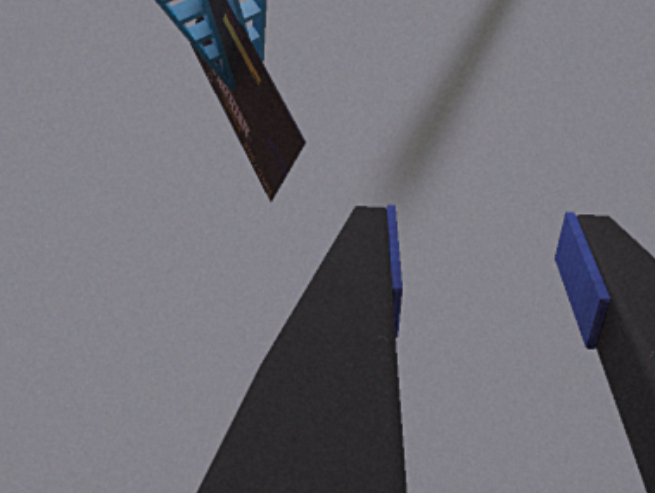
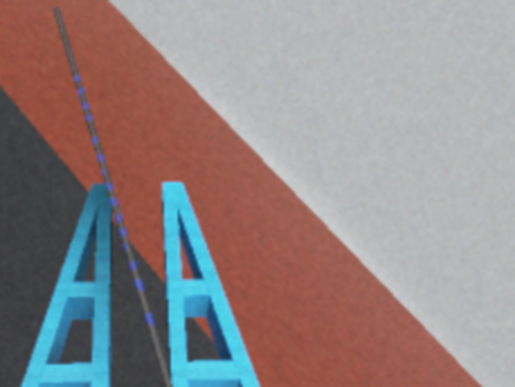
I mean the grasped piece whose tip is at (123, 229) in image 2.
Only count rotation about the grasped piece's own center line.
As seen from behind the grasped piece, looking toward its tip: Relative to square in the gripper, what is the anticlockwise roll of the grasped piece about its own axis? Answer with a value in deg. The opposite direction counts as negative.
17
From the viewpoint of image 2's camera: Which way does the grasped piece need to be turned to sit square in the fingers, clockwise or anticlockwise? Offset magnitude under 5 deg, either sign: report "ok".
Clockwise
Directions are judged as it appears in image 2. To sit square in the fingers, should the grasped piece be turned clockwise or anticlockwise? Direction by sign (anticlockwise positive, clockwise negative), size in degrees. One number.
-17
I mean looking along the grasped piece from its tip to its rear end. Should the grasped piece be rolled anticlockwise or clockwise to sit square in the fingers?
Anticlockwise
